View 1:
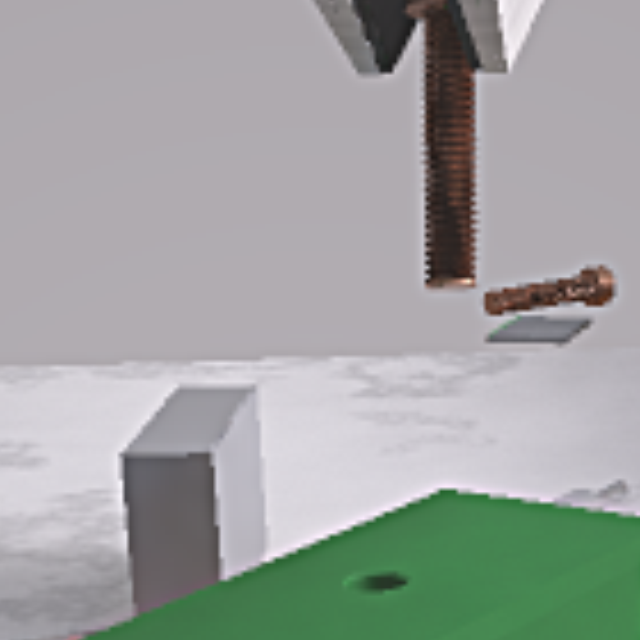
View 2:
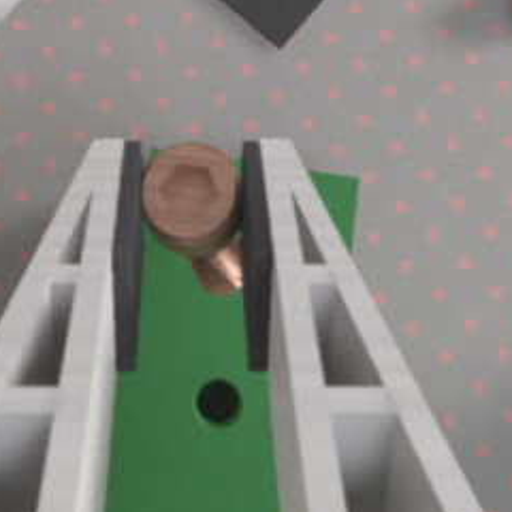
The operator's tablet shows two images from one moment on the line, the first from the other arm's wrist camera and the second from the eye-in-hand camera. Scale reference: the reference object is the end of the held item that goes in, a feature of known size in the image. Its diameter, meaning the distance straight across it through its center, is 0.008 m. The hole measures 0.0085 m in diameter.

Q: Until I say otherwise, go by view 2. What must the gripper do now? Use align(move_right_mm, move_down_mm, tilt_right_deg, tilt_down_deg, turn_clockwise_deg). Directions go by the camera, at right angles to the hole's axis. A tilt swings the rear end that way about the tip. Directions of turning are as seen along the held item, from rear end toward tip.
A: align(0.2, 27.0, 6, 15, 0)
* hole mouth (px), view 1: [375, 581]
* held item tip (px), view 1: [451, 287]
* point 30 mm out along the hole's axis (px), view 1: [366, 370]
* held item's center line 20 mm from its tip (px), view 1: [449, 146]
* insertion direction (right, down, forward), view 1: [0.05, 0.92, 0.39]
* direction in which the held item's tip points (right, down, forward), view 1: [0.02, 0.99, 0.11]
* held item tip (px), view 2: [221, 271]
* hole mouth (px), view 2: [218, 404]
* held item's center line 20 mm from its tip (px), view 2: [209, 242]
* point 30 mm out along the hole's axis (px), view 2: [223, 442]
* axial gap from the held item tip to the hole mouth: 37 mm
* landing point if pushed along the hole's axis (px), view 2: [216, 258]
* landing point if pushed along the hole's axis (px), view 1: [457, 530]

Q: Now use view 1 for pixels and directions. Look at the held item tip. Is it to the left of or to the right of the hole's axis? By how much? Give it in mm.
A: 12 mm right

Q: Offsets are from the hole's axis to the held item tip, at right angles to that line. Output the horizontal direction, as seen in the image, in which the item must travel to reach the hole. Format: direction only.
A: left
